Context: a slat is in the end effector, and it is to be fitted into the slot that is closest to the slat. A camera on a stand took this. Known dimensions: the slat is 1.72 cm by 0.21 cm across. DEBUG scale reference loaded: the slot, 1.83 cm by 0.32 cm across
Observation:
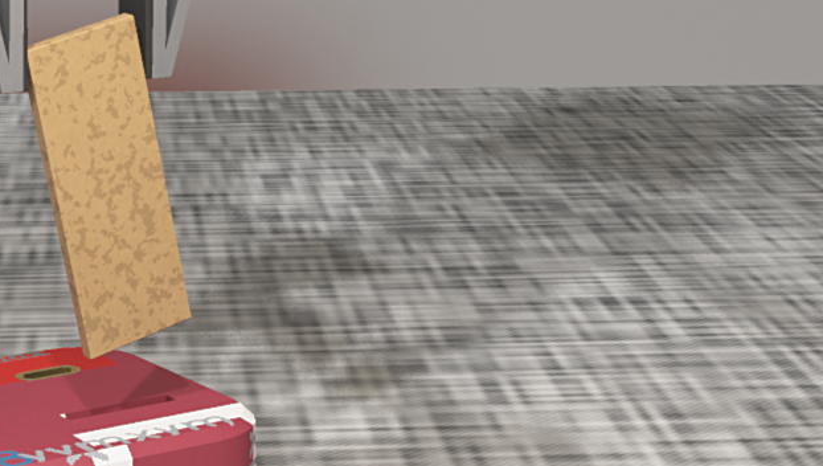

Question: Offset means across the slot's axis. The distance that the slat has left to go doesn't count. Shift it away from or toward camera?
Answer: Away
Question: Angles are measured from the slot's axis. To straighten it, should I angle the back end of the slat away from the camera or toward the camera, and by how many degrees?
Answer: Away from the camera, 8 degrees
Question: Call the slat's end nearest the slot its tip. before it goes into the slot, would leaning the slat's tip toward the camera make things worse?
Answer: no
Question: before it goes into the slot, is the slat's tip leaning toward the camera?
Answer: no
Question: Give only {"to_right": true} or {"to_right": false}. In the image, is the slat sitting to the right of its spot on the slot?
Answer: {"to_right": true}
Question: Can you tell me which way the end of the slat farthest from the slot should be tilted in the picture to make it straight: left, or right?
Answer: Right
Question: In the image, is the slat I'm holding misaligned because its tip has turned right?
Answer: Yes
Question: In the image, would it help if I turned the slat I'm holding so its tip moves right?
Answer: No
